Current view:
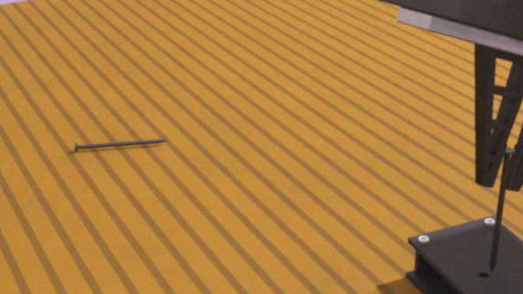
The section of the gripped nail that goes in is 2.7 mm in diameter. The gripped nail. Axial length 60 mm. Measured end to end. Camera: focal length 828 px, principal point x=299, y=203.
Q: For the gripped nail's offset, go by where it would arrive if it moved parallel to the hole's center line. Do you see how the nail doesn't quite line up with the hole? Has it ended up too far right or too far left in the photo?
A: It's ended up too far right.

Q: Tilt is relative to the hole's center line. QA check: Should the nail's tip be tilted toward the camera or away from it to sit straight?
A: The tip should be tilted 7° away from the camera.

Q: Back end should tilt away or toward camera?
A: toward

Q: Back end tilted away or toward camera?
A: away
